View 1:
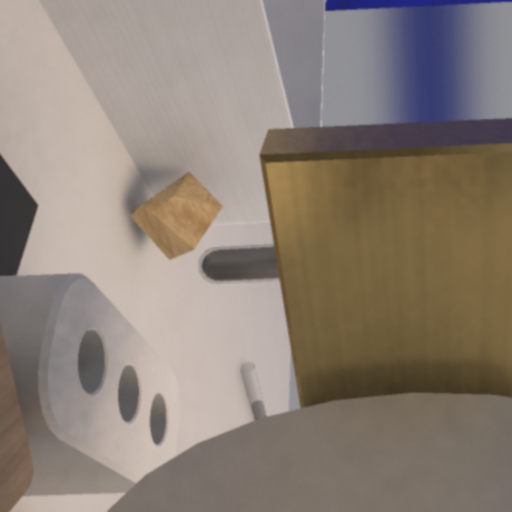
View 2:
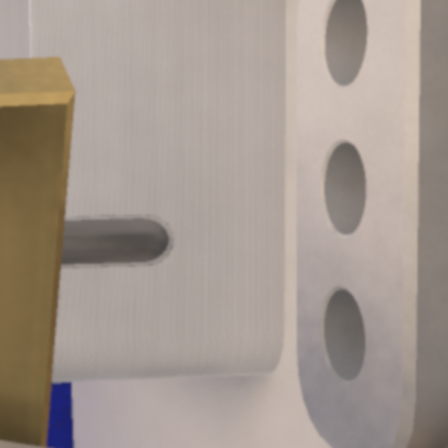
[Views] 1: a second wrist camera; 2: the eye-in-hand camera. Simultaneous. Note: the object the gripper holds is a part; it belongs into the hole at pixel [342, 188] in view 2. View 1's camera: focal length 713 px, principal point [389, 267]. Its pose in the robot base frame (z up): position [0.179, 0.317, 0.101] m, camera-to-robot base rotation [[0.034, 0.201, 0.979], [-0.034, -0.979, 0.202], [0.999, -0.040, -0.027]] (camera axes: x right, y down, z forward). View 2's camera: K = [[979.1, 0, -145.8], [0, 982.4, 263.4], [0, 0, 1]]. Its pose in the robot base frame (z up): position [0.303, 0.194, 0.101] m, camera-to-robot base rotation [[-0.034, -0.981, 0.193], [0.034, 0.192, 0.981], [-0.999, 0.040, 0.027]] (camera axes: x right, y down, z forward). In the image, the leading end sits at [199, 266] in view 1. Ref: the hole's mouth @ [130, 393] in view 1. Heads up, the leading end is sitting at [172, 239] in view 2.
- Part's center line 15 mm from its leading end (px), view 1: [264, 263]
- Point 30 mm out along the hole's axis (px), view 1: [265, 388]
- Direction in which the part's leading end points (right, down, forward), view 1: [-1.00, 0.05, 0.01]
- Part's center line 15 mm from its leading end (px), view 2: [79, 242]
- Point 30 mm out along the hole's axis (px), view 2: [117, 198]
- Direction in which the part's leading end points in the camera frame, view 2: [1.00, -0.03, -0.05]
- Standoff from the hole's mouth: 14.8 mm
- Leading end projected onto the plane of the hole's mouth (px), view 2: [264, 235]
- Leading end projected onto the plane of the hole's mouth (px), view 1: [134, 269]
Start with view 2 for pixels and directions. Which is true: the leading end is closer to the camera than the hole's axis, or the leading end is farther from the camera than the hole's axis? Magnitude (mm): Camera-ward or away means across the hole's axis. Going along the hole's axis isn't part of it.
Farther, 27.1 mm
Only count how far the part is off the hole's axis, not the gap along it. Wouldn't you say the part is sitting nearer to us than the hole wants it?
No
